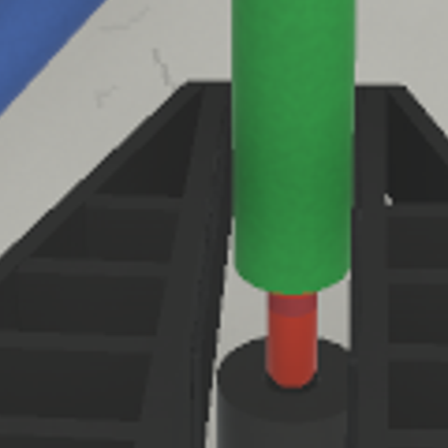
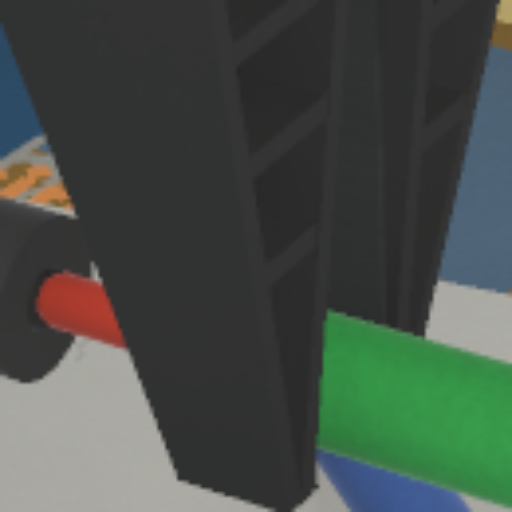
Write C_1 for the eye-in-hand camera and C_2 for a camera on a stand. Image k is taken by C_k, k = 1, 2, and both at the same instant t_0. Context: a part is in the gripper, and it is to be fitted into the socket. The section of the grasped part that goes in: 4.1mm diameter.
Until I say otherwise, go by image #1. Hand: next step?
It's lined up and straight, so slide it straight in.
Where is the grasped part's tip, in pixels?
(291, 375)
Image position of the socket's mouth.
(291, 377)
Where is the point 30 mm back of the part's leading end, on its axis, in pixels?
(293, 53)
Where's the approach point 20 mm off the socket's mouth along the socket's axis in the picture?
(295, 170)
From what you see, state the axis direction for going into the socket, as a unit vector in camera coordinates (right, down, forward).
[-0.02, 0.92, 0.39]
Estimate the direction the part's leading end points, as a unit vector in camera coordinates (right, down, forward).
[-0.01, 0.92, 0.39]
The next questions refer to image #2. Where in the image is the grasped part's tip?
(49, 297)
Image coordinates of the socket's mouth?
(45, 298)
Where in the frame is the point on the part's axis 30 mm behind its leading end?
(419, 408)
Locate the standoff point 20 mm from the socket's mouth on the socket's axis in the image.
(285, 372)
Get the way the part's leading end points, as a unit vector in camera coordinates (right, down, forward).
[-0.81, -0.15, 0.57]
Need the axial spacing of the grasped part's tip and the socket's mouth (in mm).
0.4 mm
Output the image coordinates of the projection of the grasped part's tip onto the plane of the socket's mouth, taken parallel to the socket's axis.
(45, 295)
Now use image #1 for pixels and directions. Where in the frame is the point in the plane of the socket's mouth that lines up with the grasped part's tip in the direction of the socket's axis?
(291, 379)
